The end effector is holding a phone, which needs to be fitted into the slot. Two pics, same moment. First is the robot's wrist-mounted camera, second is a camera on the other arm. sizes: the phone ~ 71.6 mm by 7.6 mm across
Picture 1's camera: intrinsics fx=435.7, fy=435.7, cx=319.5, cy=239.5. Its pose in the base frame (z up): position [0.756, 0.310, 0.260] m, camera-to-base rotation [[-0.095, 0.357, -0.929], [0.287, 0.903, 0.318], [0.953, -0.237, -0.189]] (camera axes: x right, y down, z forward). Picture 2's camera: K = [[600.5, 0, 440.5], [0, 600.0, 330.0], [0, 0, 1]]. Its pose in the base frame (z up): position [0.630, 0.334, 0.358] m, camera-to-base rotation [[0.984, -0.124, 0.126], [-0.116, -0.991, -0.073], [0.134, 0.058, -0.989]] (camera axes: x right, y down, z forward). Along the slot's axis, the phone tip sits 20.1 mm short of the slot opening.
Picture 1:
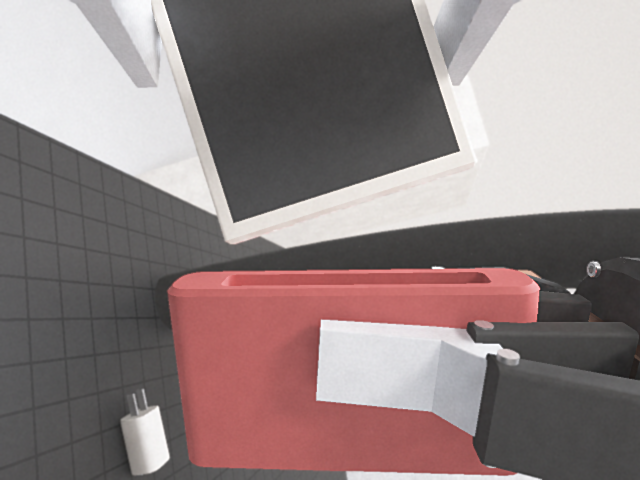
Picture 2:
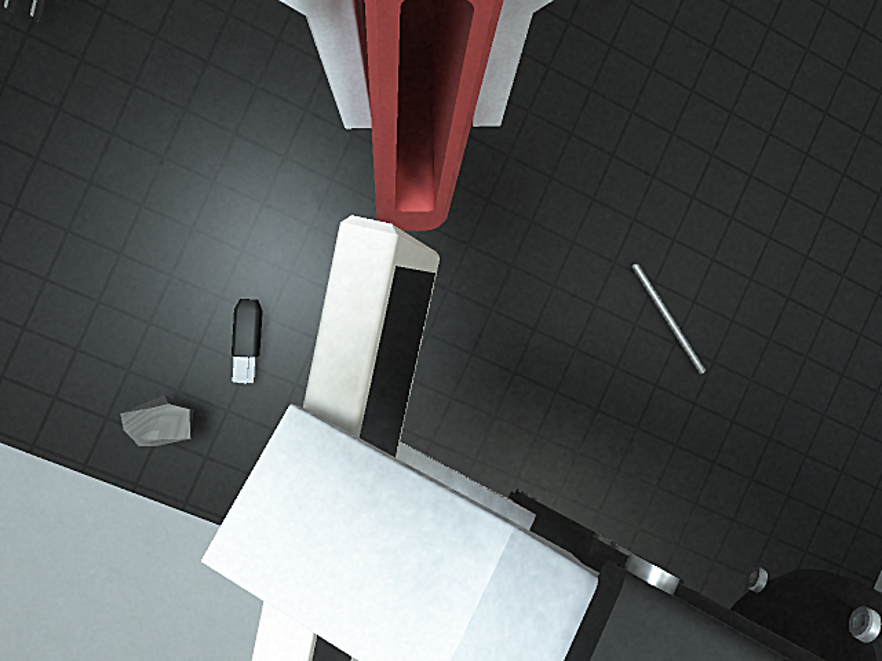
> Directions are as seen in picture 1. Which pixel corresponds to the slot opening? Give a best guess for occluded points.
(352, 278)
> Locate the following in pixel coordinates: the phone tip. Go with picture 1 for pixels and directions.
(351, 206)
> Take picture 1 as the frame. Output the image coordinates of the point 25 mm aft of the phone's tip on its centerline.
(324, 120)
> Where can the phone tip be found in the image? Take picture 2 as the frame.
(407, 239)
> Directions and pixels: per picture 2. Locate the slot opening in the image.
(422, 138)
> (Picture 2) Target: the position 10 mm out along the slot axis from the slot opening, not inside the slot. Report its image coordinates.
(423, 187)
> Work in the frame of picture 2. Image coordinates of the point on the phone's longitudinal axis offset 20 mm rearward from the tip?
(384, 345)
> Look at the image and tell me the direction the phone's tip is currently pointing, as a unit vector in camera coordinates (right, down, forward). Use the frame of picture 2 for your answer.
[0.22, -0.97, -0.09]
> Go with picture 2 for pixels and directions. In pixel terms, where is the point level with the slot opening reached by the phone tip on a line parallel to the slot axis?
(406, 137)
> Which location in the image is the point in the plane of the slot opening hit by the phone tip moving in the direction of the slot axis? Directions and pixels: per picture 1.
(353, 275)
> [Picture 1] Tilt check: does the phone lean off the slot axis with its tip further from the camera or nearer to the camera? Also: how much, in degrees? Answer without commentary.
12.9 degrees nearer
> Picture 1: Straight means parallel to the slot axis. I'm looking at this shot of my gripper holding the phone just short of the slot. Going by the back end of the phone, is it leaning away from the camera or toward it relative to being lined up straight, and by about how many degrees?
Away from the camera, 12.9°
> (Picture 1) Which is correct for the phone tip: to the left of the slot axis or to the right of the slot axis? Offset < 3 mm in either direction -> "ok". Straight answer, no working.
ok
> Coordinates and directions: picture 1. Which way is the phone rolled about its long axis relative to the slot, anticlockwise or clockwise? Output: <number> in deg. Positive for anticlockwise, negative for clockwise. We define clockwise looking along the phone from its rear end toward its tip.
7.6
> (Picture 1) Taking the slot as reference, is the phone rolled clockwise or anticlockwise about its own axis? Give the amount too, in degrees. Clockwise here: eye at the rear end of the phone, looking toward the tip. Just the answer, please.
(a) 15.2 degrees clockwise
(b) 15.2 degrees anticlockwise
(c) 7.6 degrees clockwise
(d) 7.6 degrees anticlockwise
d
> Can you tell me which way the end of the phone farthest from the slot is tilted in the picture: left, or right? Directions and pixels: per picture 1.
Left
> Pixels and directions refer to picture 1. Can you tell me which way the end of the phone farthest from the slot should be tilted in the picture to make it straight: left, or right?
Right
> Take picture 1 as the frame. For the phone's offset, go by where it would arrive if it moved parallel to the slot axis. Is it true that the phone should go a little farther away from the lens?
No
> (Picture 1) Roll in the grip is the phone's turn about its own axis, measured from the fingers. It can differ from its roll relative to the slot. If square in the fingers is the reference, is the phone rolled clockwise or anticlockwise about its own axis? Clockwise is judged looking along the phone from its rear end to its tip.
Clockwise
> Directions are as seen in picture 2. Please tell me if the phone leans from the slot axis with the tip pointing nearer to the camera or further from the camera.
Nearer
